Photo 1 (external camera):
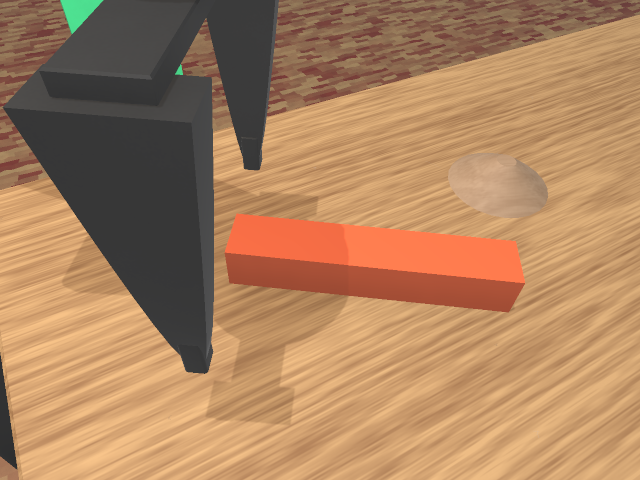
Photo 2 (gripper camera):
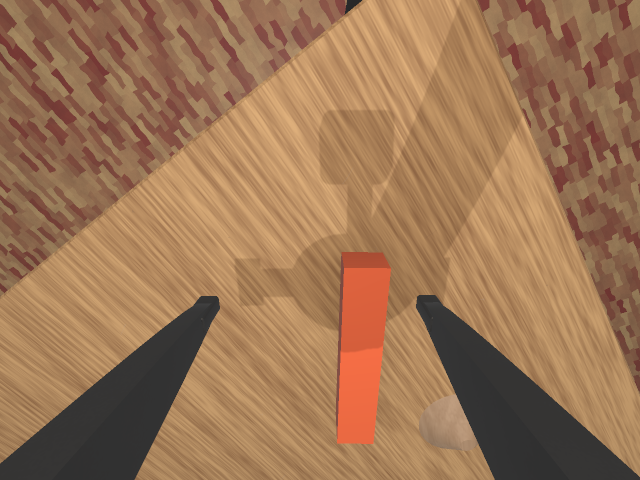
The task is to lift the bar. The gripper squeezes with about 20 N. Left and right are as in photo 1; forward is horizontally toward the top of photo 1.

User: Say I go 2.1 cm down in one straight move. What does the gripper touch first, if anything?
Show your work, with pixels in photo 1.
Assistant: Path of the gripper's tip: (231, 245) to (235, 276)
Height above the table: 4.7 cm to 2.6 cm
Nothing is in the way.
Answer: Nothing
